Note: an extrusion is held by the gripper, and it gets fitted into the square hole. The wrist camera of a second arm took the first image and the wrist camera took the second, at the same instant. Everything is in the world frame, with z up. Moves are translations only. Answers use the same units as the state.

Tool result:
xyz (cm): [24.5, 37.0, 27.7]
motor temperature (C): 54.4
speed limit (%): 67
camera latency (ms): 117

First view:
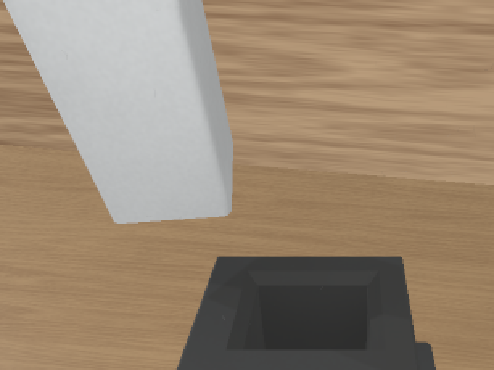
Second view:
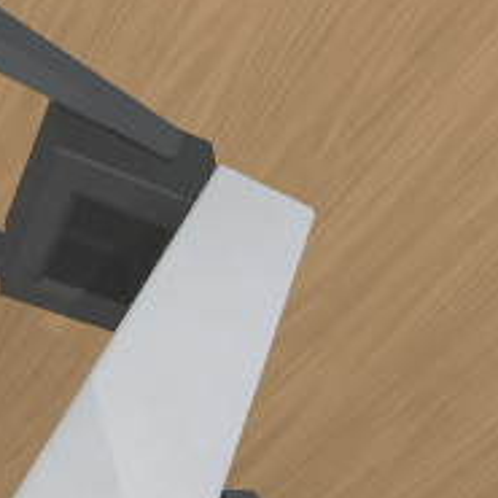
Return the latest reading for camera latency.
117 ms
